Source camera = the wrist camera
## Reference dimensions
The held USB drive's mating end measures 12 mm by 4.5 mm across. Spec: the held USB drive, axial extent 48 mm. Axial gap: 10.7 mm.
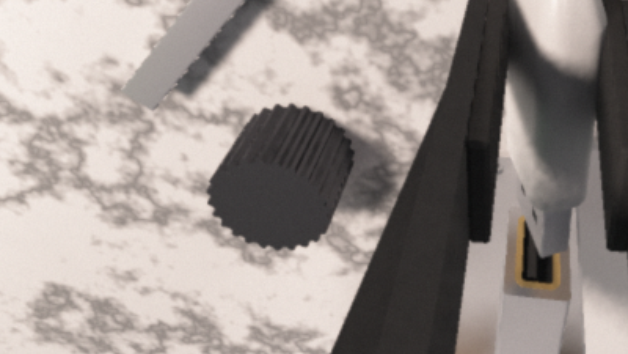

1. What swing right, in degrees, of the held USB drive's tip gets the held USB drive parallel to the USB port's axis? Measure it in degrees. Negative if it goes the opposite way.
-3
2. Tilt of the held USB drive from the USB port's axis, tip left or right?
Right
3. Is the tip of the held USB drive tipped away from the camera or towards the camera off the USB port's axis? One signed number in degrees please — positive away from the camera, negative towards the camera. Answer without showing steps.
5
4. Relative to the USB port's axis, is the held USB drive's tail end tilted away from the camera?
No
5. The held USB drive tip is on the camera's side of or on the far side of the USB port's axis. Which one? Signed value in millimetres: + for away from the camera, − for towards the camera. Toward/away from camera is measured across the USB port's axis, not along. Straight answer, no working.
-4
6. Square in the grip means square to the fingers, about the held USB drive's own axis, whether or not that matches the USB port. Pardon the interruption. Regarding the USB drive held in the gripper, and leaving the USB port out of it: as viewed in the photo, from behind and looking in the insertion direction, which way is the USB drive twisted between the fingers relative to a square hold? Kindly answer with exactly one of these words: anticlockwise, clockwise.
anticlockwise
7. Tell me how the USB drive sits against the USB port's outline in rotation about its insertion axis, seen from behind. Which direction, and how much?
Counterclockwise, 21 degrees
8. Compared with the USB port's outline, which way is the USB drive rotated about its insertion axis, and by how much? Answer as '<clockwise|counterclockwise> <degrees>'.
counterclockwise 21
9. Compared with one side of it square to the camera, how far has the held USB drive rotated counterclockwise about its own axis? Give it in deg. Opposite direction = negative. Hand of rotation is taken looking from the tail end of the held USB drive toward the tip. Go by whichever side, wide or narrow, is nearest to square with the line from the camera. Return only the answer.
23
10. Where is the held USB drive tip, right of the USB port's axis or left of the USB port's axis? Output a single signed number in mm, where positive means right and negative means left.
0
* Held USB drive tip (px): (541, 222)
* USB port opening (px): (538, 250)
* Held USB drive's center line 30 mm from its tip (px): (550, 73)
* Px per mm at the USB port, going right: 5.9
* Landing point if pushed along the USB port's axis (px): (534, 268)
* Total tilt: 6°
